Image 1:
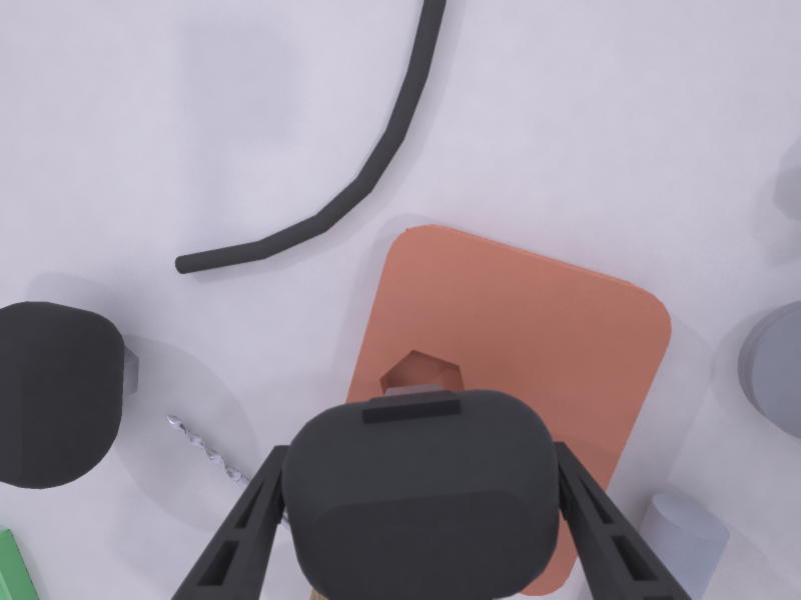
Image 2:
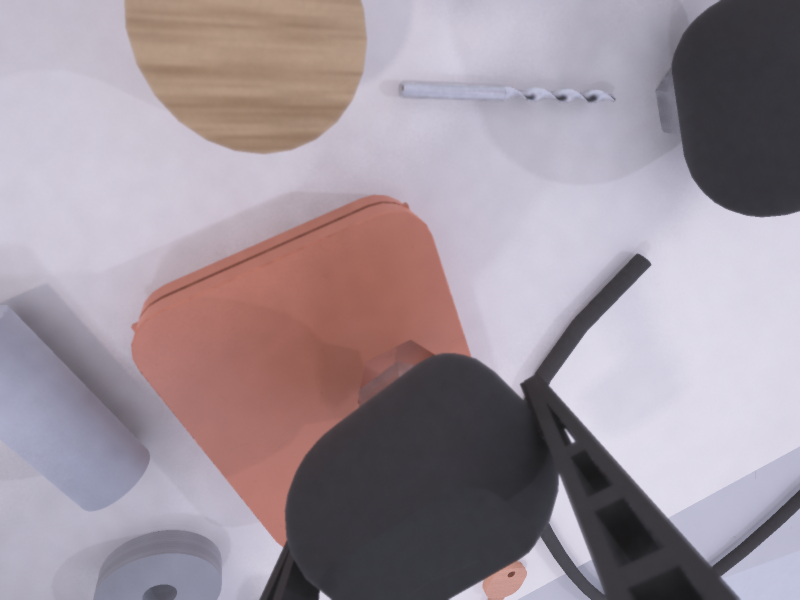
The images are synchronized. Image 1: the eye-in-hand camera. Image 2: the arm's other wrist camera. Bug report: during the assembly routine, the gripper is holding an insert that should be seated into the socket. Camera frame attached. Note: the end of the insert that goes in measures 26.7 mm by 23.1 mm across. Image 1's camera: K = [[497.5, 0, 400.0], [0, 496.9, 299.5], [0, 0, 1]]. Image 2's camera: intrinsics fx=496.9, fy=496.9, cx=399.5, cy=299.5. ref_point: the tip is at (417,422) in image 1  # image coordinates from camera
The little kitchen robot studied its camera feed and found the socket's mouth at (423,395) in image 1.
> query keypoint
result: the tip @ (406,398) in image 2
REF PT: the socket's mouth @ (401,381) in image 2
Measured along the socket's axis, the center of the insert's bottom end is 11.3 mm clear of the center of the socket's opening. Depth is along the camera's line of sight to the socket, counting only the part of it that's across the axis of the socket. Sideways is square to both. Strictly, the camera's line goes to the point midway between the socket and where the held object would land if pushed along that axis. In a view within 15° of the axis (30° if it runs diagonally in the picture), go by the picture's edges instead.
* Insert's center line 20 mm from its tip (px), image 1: (419,465)
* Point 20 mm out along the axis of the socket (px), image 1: (410,422)
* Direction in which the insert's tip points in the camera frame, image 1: [0.00, -0.28, 0.96]
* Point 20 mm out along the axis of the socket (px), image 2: (425,425)
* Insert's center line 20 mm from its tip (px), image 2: (413,454)
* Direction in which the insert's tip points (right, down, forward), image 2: [-0.07, -0.48, 0.88]
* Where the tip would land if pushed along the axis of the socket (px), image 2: (394,374)
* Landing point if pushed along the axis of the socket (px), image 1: (424,406)

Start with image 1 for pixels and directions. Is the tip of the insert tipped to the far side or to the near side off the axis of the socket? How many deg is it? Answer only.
1° to the near side

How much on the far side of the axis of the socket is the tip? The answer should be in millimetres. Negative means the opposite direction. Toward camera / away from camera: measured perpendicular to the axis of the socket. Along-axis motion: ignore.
3.3

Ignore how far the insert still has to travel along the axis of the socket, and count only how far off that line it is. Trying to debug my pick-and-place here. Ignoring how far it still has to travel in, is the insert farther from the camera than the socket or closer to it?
Farther

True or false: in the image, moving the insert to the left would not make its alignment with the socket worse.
True

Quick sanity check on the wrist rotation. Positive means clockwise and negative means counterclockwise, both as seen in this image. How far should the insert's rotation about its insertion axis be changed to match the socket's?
22°

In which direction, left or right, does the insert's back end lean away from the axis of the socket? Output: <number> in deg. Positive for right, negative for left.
14

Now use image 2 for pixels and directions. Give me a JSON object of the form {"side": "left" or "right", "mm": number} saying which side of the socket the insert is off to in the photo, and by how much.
{"side": "left", "mm": 0.9}

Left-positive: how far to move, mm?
-0.9 mm
